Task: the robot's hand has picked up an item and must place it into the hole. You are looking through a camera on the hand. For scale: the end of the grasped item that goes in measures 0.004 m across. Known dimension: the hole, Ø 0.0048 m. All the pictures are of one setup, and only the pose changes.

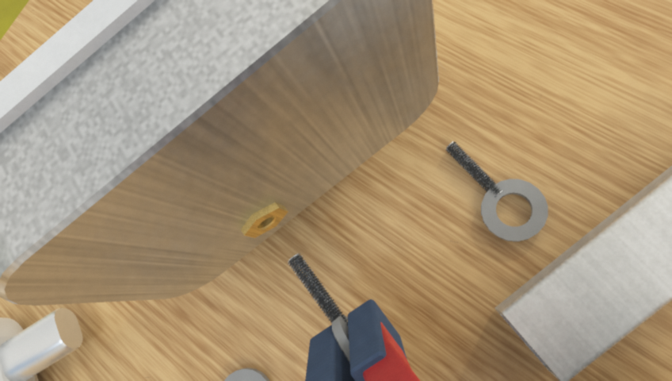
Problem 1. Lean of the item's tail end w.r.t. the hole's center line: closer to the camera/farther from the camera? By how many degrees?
farther, 1°
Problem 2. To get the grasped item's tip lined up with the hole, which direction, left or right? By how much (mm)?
left, 0.8 mm
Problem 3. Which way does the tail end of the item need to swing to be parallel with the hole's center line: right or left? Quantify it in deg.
left, 2°
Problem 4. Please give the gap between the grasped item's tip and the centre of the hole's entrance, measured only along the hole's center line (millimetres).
10.0 mm

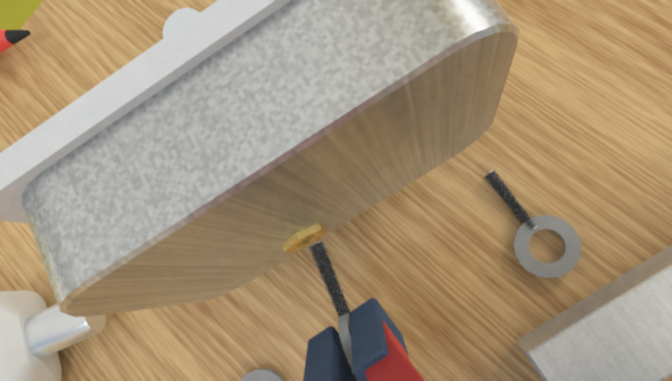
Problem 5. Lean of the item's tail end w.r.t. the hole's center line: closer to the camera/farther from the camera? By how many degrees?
farther, 3°
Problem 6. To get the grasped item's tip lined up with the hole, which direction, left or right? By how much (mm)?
left, 1.6 mm
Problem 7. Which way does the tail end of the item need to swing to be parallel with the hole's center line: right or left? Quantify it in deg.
right, 6°
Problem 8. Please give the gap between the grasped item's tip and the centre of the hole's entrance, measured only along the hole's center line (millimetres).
2.0 mm

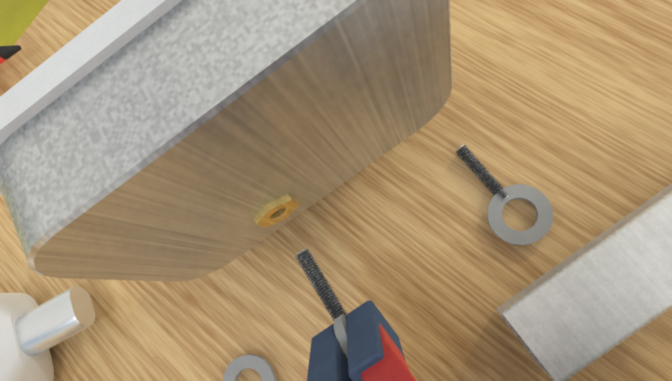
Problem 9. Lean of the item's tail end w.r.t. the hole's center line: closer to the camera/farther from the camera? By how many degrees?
0°
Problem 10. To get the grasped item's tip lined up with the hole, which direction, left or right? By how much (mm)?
0.0 mm
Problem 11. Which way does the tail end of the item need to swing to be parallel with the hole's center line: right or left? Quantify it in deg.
0°
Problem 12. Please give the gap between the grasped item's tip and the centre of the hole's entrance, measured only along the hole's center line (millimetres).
11.4 mm

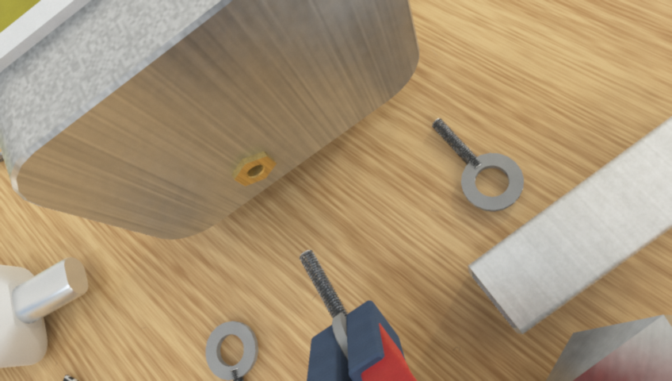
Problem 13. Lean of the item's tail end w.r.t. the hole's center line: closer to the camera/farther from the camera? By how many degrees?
closer, 5°
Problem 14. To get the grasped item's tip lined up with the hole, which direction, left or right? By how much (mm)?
left, 0.4 mm
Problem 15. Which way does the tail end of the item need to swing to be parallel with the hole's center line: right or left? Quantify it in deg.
right, 1°
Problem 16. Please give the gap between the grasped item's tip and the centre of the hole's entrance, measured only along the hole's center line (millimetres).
25.5 mm

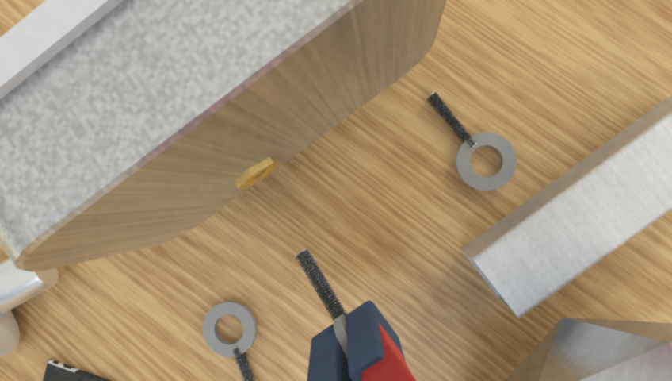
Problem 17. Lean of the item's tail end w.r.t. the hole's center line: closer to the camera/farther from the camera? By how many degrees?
closer, 14°
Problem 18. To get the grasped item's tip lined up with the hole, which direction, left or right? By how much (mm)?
right, 2.1 mm
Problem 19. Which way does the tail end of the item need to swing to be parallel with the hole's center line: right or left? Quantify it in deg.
right, 3°
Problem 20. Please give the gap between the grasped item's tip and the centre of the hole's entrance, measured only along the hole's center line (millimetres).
21.0 mm

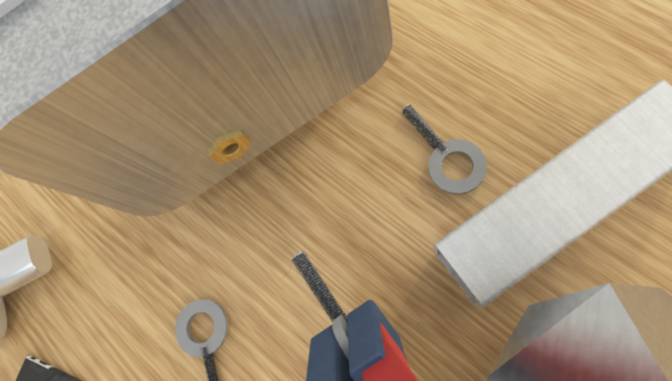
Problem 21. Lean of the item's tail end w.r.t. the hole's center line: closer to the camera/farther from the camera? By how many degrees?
closer, 1°
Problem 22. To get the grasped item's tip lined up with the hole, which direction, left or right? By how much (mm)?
left, 1.0 mm
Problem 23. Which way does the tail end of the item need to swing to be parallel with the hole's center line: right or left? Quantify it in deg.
left, 3°
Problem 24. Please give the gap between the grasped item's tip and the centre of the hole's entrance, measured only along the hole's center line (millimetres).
34.4 mm

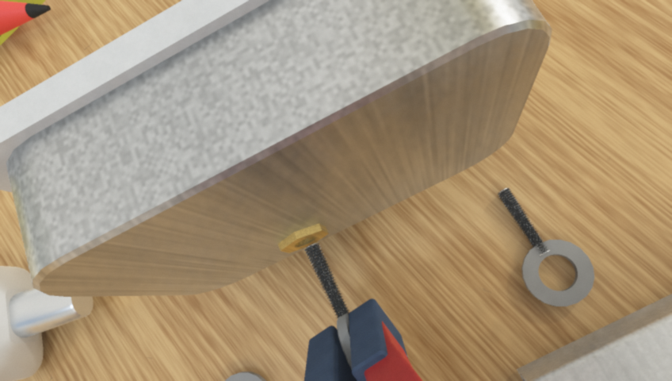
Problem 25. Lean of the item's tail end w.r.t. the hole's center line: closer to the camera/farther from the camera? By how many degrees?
farther, 4°
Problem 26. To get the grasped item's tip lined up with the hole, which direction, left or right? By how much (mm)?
left, 1.0 mm
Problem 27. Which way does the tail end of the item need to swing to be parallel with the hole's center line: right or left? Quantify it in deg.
left, 2°
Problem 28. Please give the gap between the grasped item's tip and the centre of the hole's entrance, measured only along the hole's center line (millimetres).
0.7 mm

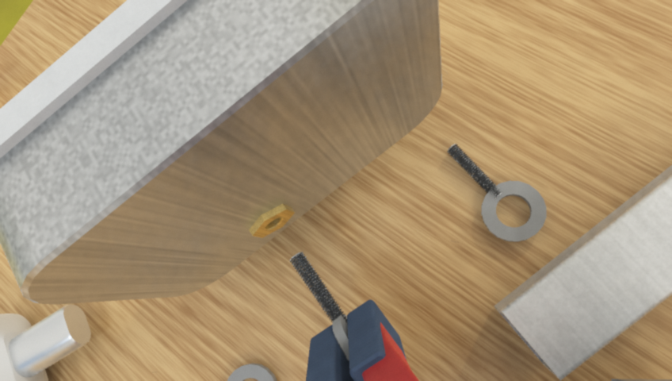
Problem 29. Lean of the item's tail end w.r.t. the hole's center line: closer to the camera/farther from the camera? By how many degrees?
0°
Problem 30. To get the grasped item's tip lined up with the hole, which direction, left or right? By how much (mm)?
left, 0.1 mm
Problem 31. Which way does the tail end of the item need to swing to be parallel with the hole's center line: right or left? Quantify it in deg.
left, 1°
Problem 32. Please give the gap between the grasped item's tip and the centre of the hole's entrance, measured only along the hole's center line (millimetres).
9.9 mm
